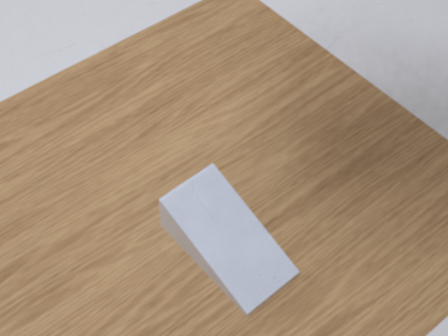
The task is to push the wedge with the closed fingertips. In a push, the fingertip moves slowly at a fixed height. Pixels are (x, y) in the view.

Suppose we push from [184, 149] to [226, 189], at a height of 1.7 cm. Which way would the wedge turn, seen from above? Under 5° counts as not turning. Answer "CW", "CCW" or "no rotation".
CW
